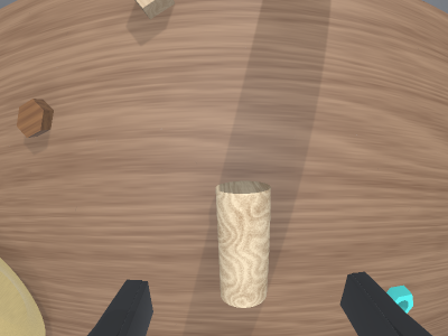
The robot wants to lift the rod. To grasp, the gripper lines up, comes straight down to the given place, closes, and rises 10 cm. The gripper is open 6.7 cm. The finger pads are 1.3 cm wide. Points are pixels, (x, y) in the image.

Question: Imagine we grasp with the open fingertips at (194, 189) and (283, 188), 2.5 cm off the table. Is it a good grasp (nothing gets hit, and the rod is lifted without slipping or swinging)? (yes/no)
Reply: yes
